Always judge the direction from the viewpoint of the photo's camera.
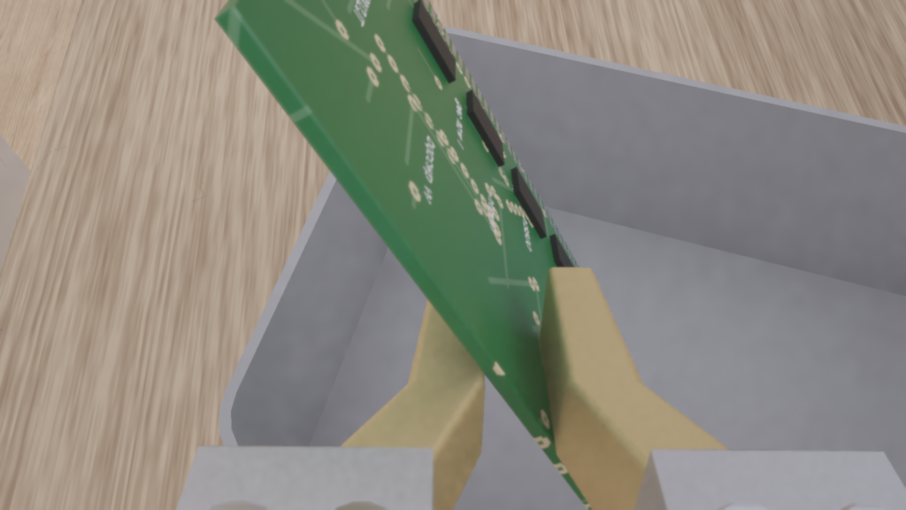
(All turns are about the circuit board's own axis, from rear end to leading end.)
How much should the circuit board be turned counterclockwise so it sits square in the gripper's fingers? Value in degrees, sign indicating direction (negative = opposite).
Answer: -30
